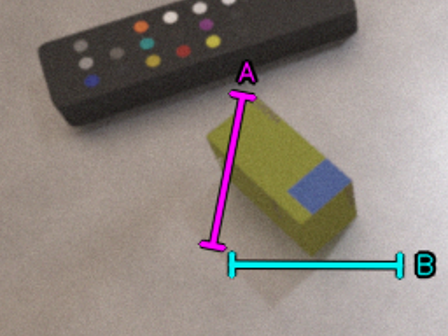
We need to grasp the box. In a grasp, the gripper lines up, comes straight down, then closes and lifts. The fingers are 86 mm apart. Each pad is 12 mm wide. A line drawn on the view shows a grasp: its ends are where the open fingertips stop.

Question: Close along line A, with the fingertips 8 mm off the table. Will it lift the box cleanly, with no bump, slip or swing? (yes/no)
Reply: no
